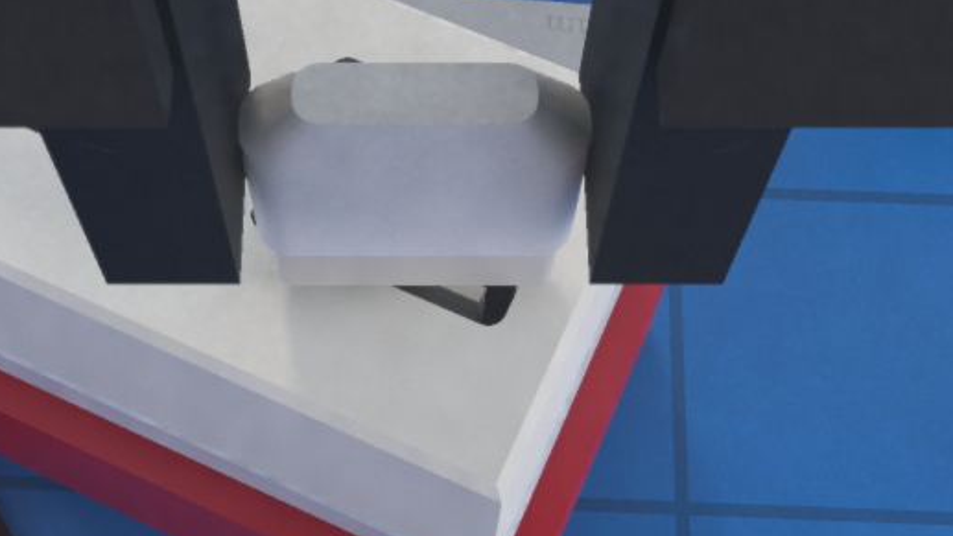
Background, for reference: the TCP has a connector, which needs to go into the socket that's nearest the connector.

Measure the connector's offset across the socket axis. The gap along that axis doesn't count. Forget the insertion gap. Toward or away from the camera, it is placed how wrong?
Too much toward the camera
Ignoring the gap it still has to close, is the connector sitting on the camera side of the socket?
Yes
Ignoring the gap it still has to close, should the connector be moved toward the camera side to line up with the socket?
No
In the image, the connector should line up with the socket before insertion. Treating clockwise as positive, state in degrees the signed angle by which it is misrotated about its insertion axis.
-25°
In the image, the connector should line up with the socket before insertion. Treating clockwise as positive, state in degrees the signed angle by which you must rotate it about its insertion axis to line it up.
+25°
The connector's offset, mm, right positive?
3.7 mm
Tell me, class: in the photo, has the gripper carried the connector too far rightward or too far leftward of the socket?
It has carried it too far rightward.
